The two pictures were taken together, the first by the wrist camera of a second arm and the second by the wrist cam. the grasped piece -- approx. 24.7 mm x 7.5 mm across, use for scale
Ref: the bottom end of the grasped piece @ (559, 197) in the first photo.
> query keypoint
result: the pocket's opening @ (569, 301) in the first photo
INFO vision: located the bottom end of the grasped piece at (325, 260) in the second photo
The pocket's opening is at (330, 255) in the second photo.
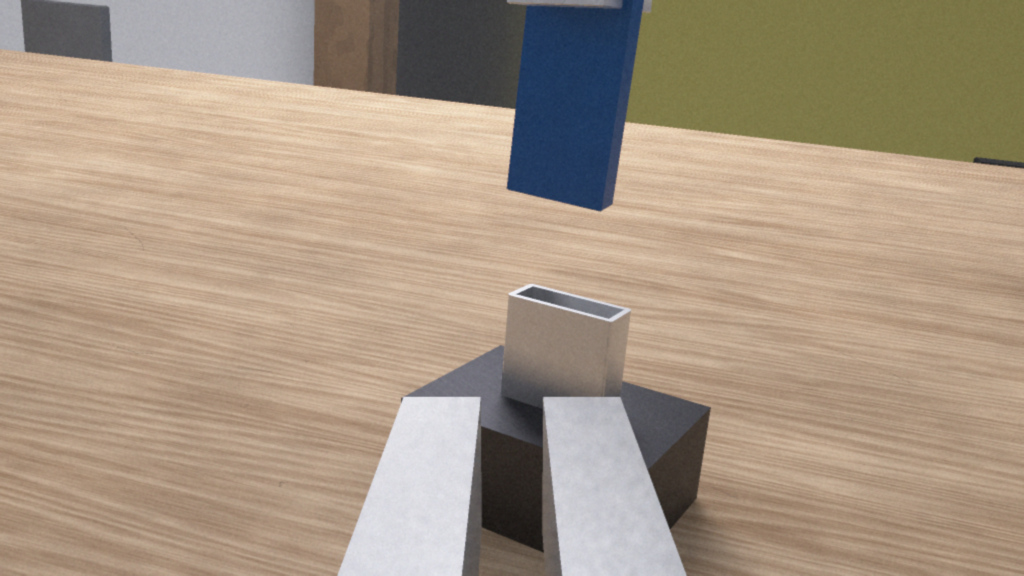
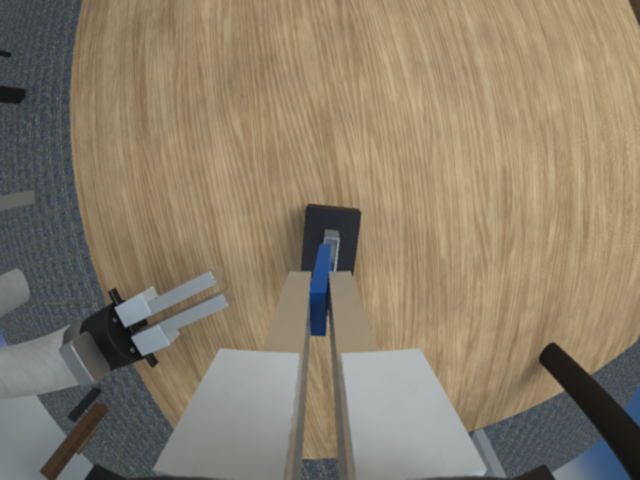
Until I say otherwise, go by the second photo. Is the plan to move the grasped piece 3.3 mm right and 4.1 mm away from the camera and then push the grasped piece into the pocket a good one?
Not yet. Tilt the grasped piece's back end 2.0° right and 3.0° towards the camera, pivoting on its tip. Roll it 5.5° clockwise, as seen from its back end. Then make that move, and push it straight in.
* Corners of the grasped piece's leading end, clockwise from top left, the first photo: (506, 190), (519, 184), (612, 205), (601, 212)
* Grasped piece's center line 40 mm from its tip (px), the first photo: (581, 27)
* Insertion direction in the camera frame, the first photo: [-0.08, 0.95, 0.31]
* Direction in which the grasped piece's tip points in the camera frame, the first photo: [-0.11, 0.93, 0.36]
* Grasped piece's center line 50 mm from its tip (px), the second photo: (320, 295)
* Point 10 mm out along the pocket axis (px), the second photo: (330, 259)
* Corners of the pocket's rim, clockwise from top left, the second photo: (326, 238), (337, 239), (334, 271), (322, 270)
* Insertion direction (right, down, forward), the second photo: [0.03, -0.24, 0.97]
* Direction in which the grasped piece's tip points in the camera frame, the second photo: [0.07, -0.29, 0.95]
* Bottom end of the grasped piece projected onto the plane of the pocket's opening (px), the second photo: (325, 250)
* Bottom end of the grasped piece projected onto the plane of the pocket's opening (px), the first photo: (549, 301)
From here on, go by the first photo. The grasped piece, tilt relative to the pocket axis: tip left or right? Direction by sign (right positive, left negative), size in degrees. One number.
-2.1
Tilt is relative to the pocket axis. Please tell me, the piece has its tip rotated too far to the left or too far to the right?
Too far to the left.
